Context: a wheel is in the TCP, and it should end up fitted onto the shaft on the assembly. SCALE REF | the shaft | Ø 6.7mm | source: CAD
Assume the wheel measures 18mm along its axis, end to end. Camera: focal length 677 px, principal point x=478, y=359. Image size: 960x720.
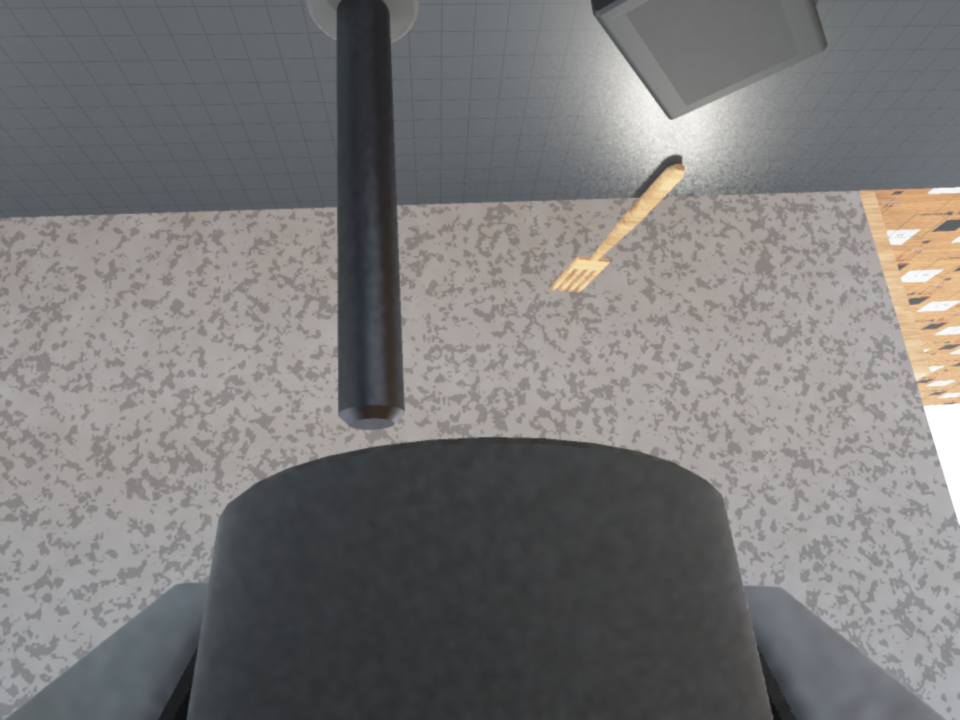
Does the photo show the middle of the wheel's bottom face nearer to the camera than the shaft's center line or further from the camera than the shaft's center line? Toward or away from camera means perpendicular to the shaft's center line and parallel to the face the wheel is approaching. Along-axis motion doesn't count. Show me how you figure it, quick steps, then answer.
Leading end at x=473, y=529, shaft at x=371, y=424
Gap along the axis ≈ 11.0 mm
Pushed straight on, it lands at x=466, y=416
Its miss has a component of 2.8 px nearer to the camera
Scale that way ≈ 2.52 px/mm
Offset = 2.8 / 2.52 = 1.1 mm
Final answer: Nearer
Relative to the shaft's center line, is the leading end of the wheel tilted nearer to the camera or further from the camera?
Further
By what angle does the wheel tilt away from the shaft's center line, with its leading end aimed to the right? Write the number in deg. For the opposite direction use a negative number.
3
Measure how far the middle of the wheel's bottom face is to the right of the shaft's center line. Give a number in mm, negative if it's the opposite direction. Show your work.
Leading end at x=473, y=529, shaft at x=371, y=424
Gap along the axis ≈ 11.0 mm
Pushed straight on, it lands at x=466, y=416
Its miss has a component of 94.3 px to the right
Scale that way ≈ 10.02 px/mm
Offset = 94.3 / 10.02 = 9.4 mm
Final answer: 9.4
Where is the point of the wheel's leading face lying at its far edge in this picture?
x=462, y=581
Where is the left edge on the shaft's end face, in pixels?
x=349, y=425
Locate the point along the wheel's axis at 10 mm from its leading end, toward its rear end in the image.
x=477, y=643
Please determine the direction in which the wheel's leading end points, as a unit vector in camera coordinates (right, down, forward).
[-0.04, -0.87, 0.50]
